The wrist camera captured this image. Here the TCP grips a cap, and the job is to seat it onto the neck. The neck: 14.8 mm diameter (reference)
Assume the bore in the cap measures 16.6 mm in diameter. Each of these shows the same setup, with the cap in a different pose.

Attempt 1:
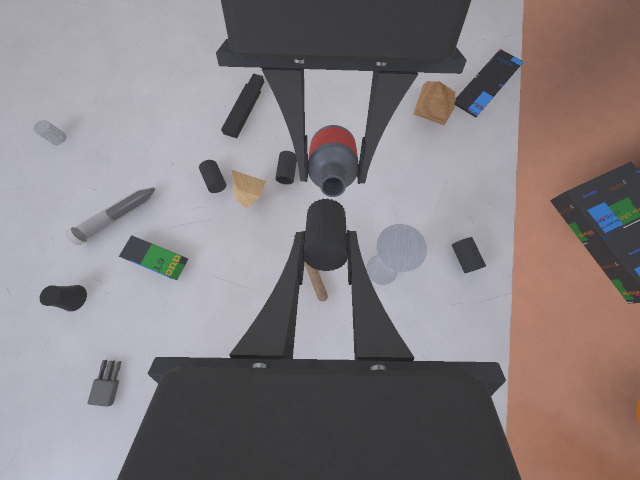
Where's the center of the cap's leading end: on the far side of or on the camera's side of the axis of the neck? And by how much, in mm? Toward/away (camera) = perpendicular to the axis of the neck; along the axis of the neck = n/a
far side, 5 mm
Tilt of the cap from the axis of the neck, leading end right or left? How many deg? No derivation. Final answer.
0°

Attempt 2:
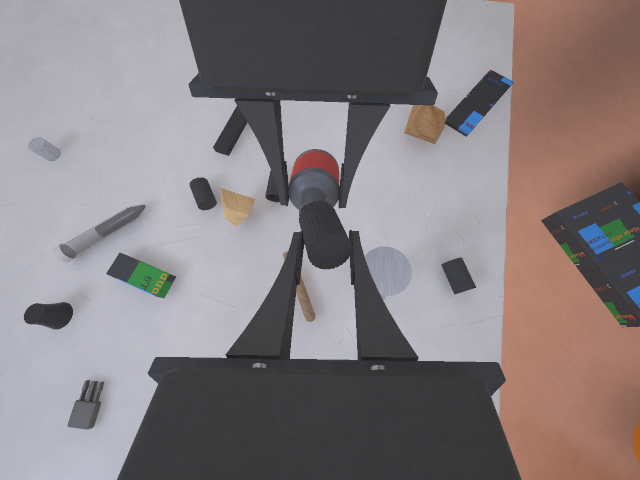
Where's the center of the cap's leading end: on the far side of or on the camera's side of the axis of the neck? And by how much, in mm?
camera's side, 3 mm
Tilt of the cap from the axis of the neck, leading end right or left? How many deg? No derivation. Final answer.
left, 13°

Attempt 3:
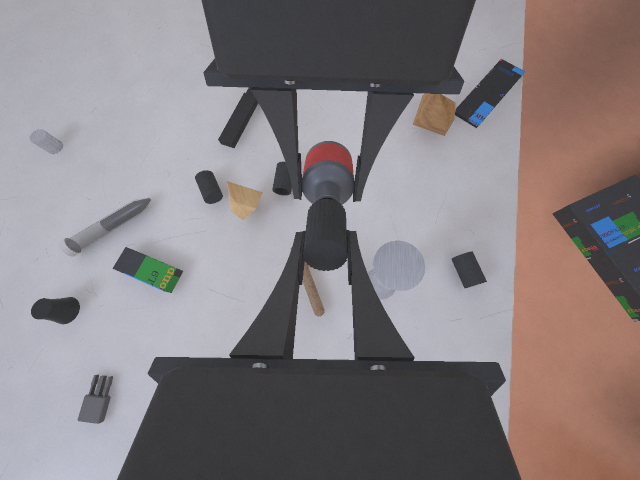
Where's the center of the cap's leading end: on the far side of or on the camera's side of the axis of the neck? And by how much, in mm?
0 mm
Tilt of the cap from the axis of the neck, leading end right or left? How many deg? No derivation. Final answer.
0°

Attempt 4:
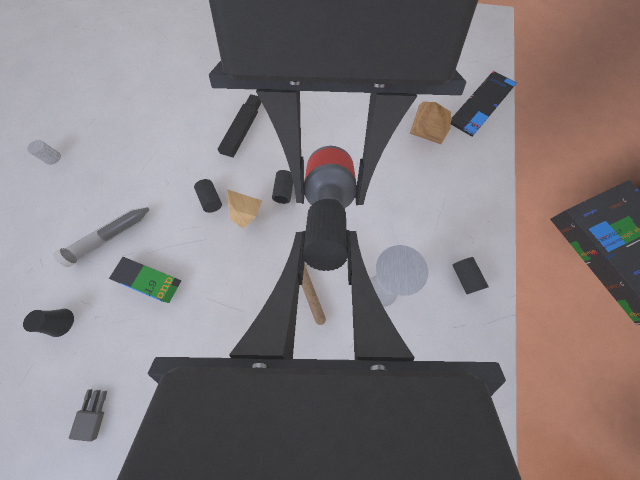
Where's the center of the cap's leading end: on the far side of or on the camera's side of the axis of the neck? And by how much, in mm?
0 mm
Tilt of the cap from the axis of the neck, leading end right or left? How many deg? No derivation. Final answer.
right, 1°

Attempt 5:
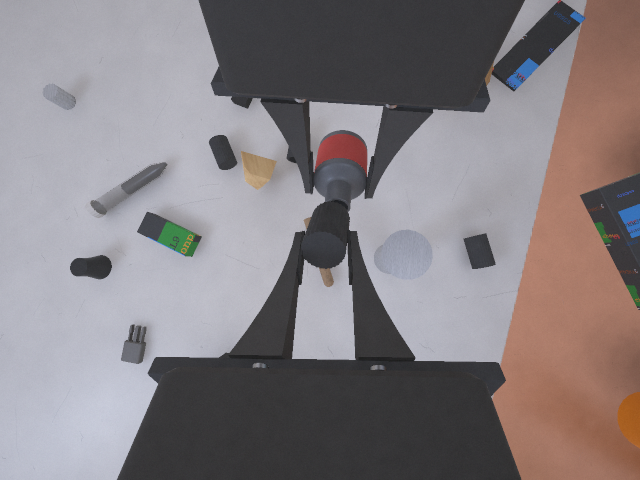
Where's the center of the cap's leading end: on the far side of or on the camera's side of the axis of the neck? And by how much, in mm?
0 mm
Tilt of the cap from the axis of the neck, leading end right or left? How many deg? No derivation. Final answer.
right, 3°
